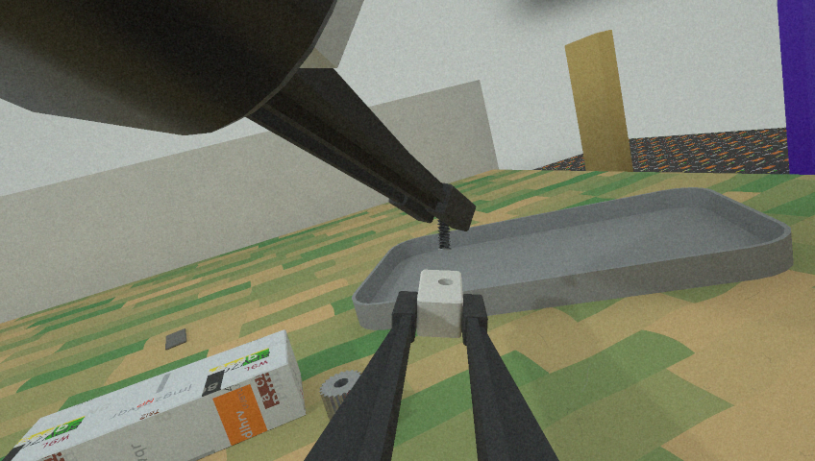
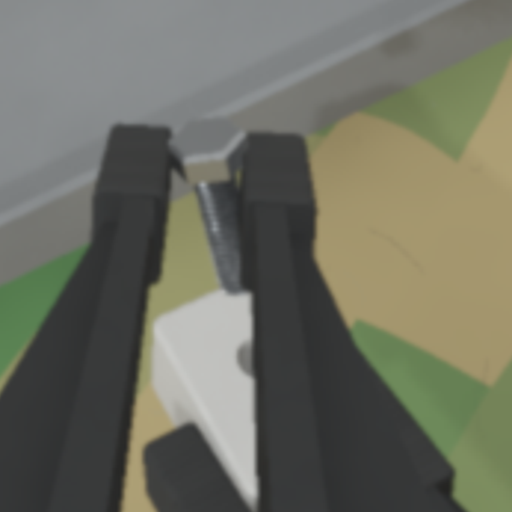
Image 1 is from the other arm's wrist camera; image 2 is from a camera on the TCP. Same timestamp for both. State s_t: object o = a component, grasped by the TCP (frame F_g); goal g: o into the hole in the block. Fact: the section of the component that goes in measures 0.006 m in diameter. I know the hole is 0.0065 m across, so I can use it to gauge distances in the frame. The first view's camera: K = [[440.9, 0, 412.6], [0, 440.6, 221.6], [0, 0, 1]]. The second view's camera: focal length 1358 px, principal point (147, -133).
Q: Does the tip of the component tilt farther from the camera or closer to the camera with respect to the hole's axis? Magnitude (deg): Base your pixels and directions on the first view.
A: 21° closer
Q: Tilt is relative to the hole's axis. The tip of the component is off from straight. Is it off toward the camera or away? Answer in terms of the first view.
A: toward
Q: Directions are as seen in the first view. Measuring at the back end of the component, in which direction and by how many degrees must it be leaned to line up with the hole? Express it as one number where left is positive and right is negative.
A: -3°
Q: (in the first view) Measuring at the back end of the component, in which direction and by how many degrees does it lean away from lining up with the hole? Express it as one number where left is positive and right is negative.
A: +3°
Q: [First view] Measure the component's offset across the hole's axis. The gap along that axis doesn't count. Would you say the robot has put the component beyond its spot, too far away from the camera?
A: Yes
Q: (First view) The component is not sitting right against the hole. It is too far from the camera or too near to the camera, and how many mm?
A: Too far from the camera, by 4.9 mm.
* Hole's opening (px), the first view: (445, 282)
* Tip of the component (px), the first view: (444, 249)
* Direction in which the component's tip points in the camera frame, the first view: [0.02, 1.00, -0.05]
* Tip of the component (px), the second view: (239, 283)
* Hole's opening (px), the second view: (259, 358)
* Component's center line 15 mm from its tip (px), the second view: (218, 194)
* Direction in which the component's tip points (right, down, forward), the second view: [0.21, 0.90, 0.37]
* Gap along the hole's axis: 12.4 mm
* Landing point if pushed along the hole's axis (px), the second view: (235, 332)
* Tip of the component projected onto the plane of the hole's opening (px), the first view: (443, 276)
